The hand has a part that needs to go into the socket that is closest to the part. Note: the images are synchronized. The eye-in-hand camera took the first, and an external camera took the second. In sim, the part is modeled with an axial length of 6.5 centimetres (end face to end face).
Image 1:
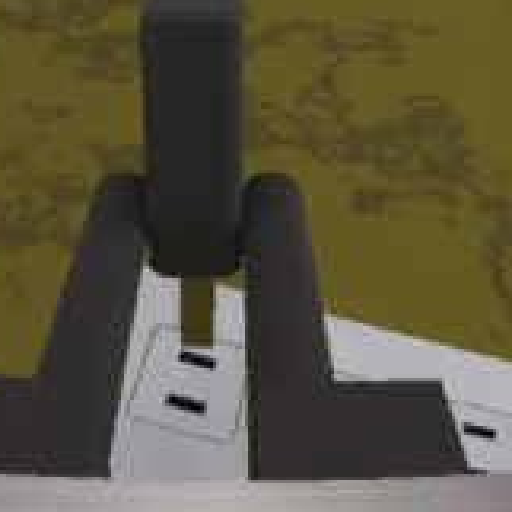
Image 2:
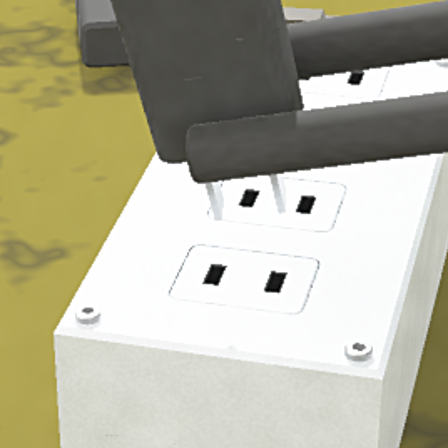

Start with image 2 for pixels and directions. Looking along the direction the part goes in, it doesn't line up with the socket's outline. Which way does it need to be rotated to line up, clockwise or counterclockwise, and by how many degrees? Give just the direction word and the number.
clockwise 8
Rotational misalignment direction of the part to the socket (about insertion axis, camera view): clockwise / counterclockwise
counterclockwise
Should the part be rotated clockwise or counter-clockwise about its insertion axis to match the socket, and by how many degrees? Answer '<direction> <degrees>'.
clockwise 8
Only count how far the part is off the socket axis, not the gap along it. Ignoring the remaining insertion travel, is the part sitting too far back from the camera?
No.
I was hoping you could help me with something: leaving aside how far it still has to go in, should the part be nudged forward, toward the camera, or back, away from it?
back
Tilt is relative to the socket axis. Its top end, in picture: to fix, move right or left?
right
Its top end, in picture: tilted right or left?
left
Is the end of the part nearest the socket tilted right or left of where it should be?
right
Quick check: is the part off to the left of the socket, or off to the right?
It's off to the right.
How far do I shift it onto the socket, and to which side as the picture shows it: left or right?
1 mm to the left
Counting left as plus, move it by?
1 mm
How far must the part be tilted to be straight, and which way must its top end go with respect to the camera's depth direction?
11 degrees, top end away from the camera
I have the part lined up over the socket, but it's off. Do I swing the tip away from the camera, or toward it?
Toward the camera.
